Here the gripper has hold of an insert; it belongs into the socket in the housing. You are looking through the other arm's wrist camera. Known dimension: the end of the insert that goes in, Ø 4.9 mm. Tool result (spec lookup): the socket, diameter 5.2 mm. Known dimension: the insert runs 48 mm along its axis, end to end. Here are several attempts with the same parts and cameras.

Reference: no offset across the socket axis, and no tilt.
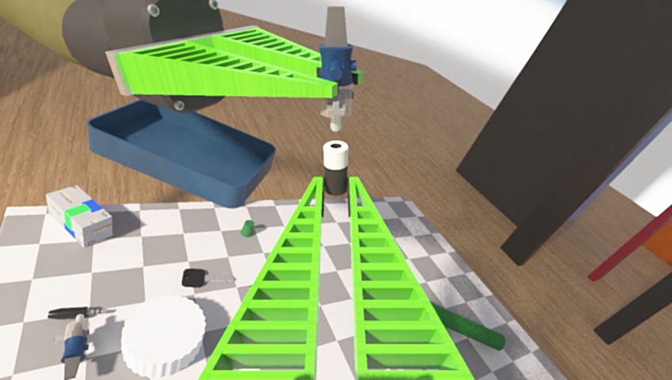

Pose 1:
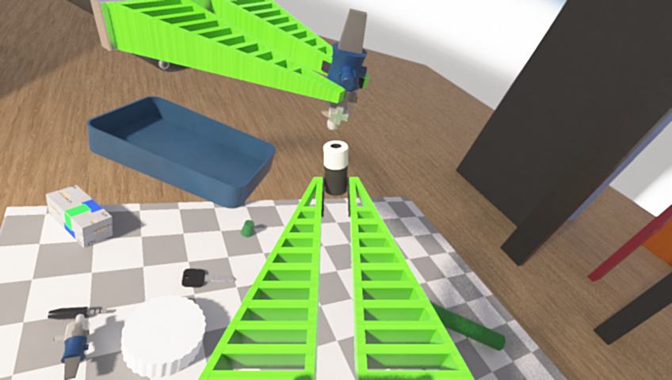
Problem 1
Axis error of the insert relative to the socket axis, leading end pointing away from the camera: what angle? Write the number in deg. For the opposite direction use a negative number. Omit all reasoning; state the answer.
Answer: 8
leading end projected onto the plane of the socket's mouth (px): (332, 144)

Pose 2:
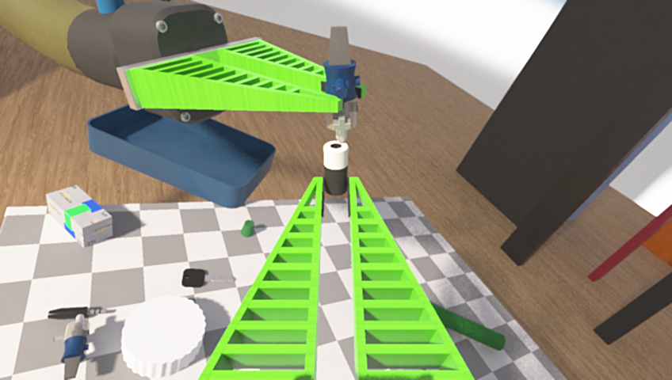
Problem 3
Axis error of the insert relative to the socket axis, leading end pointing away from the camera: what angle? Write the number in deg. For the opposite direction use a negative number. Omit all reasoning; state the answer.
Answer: 3
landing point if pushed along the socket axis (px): (341, 142)

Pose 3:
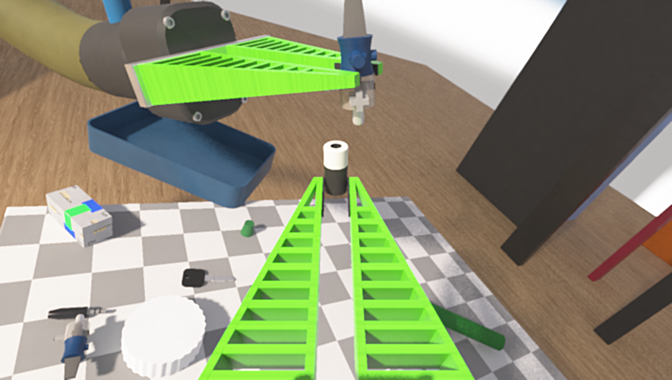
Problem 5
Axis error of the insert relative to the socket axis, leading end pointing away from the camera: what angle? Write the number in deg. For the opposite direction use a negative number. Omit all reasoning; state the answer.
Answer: -3
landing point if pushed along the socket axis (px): (357, 147)

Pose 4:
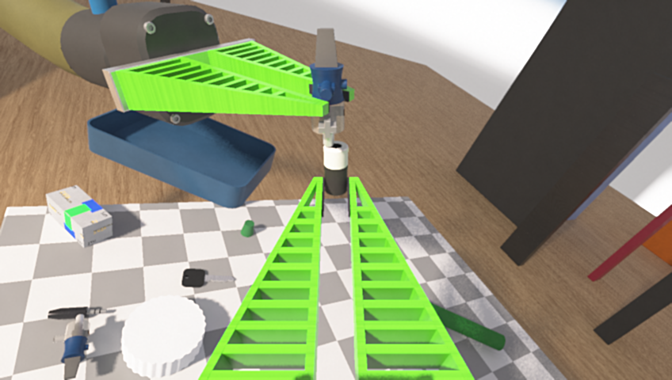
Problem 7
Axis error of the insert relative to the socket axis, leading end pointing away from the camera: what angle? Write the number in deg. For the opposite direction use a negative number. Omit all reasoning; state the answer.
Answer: 0
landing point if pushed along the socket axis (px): (328, 146)

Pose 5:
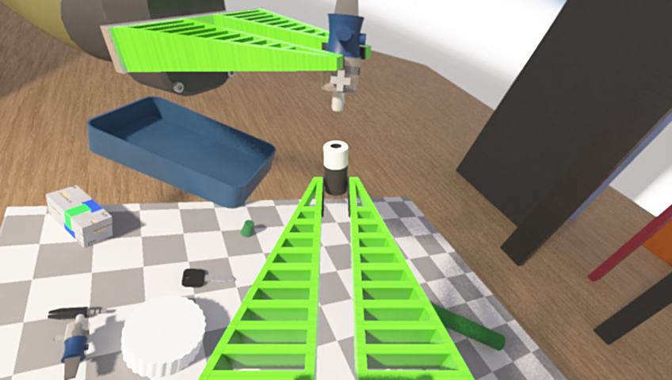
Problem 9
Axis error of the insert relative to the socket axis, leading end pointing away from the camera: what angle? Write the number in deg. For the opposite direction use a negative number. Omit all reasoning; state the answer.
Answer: -10
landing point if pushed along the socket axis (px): (337, 152)
